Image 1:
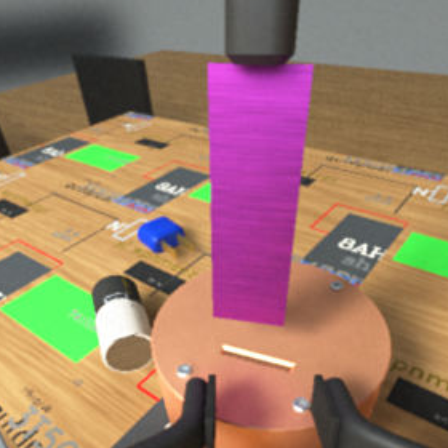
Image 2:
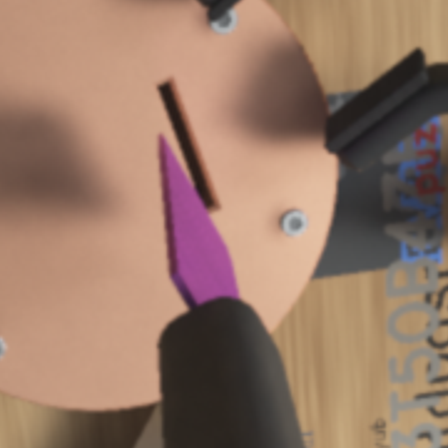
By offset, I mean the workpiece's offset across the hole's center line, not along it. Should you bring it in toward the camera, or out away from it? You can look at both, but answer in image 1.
In toward the camera
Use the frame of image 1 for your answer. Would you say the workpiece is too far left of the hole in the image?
Yes
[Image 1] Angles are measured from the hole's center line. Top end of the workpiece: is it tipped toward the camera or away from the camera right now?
away
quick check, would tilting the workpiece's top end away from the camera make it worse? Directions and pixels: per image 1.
yes
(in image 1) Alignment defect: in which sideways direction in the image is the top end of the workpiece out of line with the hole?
Right
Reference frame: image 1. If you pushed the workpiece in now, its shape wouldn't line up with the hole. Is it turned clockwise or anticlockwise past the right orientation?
It's turned anticlockwise past it.
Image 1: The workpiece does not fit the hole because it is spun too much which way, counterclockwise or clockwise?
counterclockwise
